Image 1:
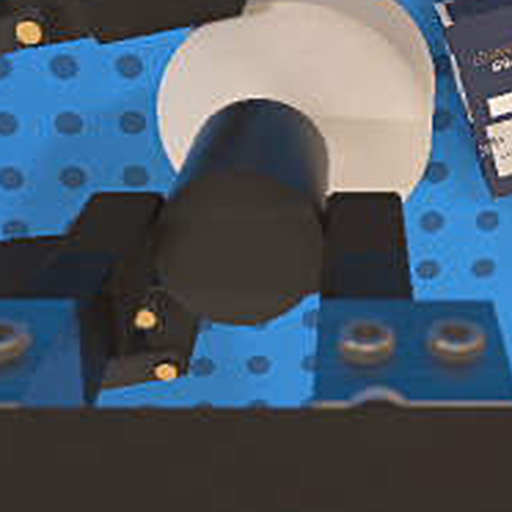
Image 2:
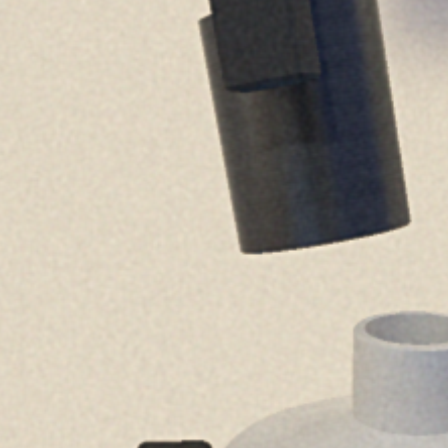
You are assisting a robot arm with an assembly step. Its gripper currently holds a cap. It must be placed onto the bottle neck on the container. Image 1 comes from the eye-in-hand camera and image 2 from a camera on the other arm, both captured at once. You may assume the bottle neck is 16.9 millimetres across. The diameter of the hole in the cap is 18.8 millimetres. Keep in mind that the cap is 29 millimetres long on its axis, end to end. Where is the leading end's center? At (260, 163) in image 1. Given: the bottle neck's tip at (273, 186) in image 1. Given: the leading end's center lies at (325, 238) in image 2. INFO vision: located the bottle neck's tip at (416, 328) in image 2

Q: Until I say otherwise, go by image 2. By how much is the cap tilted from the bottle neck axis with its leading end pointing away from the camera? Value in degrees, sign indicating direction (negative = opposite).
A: -8
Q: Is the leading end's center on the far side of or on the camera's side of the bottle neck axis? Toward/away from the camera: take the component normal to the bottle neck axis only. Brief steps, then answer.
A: Image 2: leading end at (325, 238), bottle neck at (416, 328)
Image 1: leading end at (260, 163), bottle neck at (273, 186)
Let g be the gap along the axis, d the offset away from image 2's camera, and s the offset to the right in image 2
s ≈ -12.1 mm
In image 2 it looks 11.5 mm out along the axis: 0.95 g + 0.3 d + 0.01 s = 11.5
In image 1 it looks -3.2 mm across the axis (right is positive): 0.89 d + 0.45 s = -3.2
Solving: g = 11.4 mm, d = 2.5 mm
So: Far side
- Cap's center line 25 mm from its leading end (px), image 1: (241, 234)
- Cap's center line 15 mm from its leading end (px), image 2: (306, 121)
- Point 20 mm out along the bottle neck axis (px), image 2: (421, 176)
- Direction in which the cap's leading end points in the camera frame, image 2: [0.17, 0.96, 0.21]
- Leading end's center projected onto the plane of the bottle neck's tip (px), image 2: (325, 321)
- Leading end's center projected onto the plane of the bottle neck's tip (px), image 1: (273, 127)
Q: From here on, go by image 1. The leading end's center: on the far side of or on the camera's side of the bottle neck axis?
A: Camera's side
